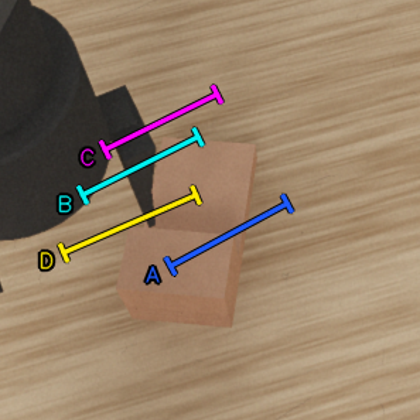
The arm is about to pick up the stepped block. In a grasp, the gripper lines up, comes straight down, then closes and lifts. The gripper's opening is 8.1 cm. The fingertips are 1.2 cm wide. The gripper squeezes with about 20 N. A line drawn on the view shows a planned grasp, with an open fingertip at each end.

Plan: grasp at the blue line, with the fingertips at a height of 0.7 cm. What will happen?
A finger hits the stepped block on the way in.
